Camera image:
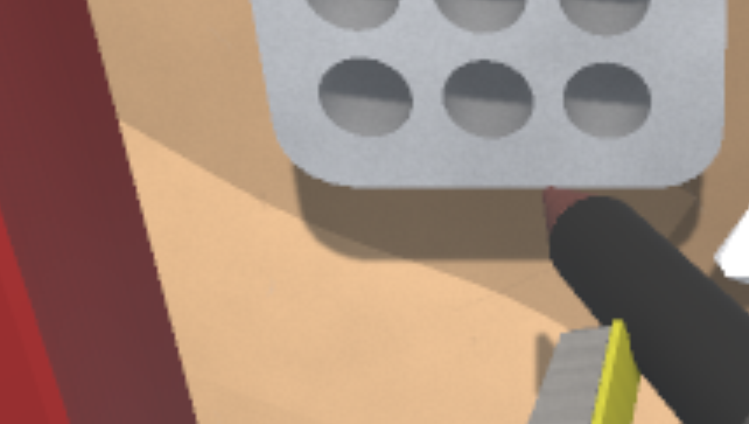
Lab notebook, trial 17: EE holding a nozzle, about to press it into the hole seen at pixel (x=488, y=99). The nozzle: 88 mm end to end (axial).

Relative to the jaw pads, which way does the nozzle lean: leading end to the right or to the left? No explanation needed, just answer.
left
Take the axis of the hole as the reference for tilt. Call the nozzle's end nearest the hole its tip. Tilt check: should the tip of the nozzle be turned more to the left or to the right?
right
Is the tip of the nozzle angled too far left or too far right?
Too far left
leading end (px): (550, 194)
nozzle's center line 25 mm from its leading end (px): (600, 245)
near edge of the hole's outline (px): (491, 60)
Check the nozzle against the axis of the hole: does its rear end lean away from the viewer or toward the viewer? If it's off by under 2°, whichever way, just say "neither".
toward
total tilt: 23°
